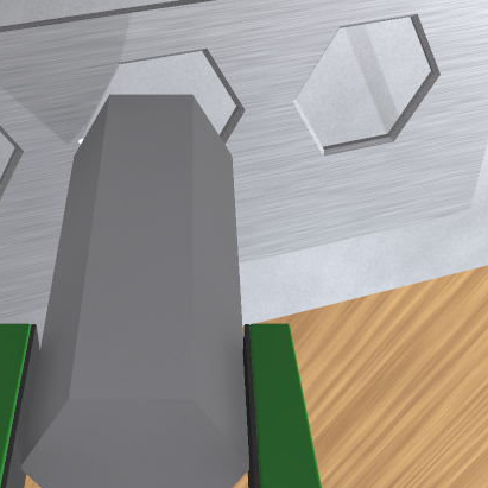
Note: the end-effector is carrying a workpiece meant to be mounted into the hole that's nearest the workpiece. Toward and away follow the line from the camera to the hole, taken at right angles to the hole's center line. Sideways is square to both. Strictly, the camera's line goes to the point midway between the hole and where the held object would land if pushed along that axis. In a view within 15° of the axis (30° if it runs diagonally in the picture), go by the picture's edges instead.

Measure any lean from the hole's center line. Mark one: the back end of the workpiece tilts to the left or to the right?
left
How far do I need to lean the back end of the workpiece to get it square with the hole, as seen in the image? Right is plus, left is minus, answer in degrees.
17.5°
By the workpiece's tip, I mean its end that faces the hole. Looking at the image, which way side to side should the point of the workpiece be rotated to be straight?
Left
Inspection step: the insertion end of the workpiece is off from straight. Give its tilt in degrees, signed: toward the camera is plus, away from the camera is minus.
-10.4°
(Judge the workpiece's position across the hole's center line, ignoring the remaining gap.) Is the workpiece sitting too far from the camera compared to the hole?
No
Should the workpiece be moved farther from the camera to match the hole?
Yes
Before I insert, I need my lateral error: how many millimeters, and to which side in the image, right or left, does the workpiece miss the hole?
5.1 mm, left
